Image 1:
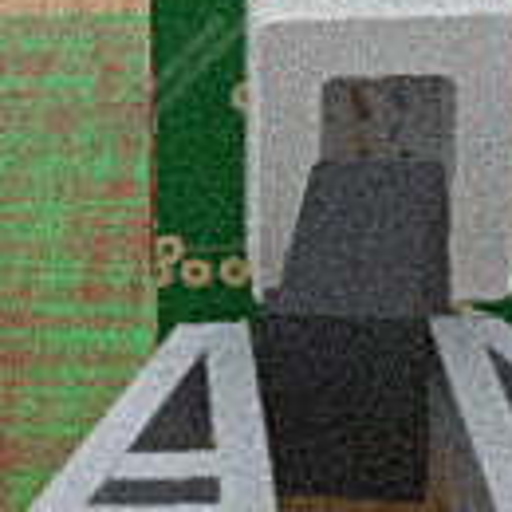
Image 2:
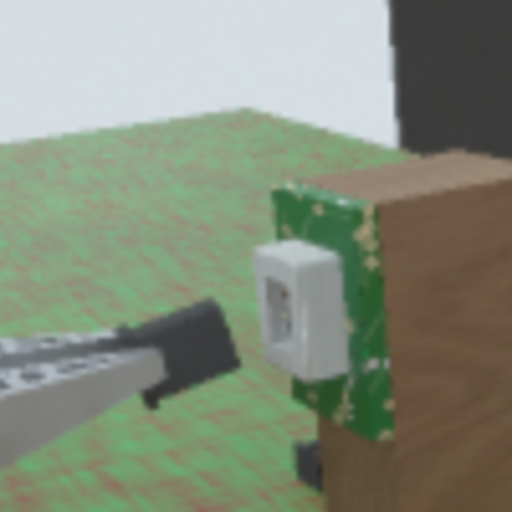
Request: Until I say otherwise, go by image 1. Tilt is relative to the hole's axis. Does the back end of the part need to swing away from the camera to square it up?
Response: No

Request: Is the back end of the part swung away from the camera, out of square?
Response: Yes

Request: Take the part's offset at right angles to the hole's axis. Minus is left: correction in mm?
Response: 1 mm

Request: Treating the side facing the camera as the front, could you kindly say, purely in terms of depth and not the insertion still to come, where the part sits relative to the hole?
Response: Behind it

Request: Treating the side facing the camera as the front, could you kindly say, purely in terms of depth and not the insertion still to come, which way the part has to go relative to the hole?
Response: Toward the front

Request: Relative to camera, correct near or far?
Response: Near

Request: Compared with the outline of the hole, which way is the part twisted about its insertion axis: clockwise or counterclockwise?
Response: It's twisted counterclockwise.

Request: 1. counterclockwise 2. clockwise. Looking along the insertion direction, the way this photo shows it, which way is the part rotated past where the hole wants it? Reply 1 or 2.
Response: 1

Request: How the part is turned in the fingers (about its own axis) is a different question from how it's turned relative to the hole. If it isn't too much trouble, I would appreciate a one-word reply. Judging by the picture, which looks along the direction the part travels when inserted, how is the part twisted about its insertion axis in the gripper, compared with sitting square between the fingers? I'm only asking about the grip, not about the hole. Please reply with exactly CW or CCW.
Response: CCW

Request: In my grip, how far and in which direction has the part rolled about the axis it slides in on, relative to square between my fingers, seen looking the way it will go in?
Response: 5° counterclockwise

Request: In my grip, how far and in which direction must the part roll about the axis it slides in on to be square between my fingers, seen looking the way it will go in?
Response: 5° clockwise

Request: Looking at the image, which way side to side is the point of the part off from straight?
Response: Right
